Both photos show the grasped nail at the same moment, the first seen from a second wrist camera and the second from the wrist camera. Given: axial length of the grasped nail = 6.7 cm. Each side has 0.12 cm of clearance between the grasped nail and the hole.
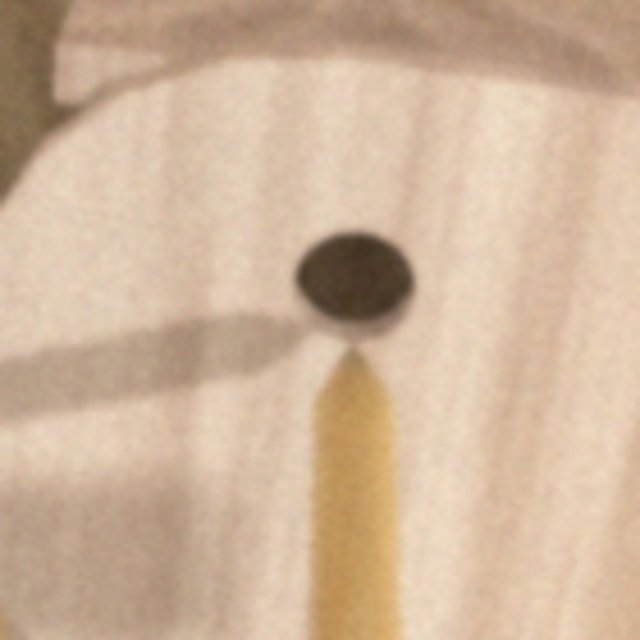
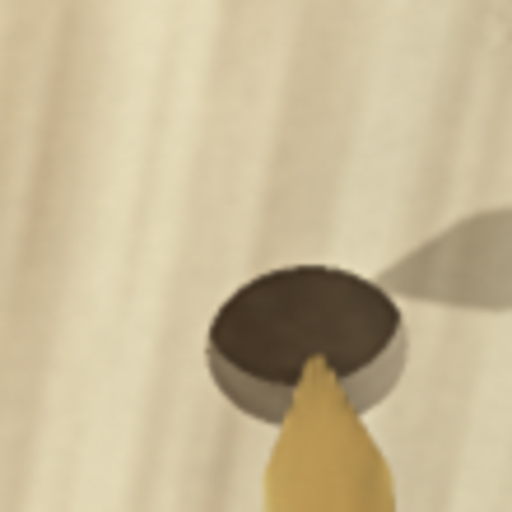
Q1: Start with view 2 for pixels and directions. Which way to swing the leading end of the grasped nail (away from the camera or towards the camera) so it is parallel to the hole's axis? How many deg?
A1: 1 degree towards

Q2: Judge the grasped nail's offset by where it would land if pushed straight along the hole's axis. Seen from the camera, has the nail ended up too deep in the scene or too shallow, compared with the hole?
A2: Too shallow

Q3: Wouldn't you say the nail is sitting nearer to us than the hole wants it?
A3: Yes
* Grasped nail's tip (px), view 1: (353, 350)
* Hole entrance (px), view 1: (354, 287)
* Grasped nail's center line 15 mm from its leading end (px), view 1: (354, 515)
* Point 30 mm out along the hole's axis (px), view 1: (342, 633)
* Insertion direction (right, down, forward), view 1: [0.02, -0.53, 0.85]
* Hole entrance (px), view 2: (307, 348)
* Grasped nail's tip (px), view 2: (316, 363)
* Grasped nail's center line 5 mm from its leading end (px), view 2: (326, 471)
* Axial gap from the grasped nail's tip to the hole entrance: 3 mm
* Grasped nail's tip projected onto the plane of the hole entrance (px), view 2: (308, 297)
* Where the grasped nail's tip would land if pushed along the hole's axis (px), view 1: (354, 321)
